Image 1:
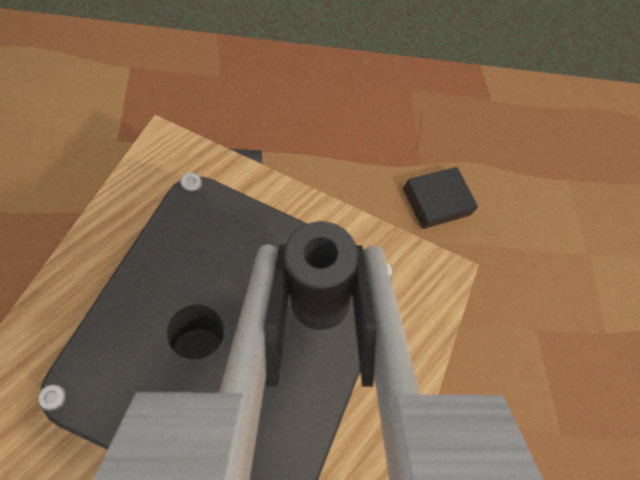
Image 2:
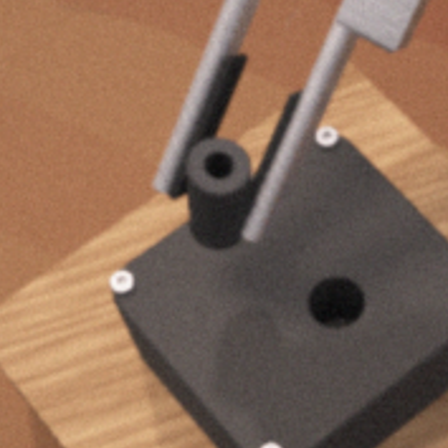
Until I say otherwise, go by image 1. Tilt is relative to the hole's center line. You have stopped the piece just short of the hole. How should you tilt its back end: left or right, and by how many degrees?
Right, 10°

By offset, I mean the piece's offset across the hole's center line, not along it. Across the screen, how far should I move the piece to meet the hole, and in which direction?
31.8 mm to the left

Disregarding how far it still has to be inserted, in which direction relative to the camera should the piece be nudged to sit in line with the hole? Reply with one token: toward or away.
toward

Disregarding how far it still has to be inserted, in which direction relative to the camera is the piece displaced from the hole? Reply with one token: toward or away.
away

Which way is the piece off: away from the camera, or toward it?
away
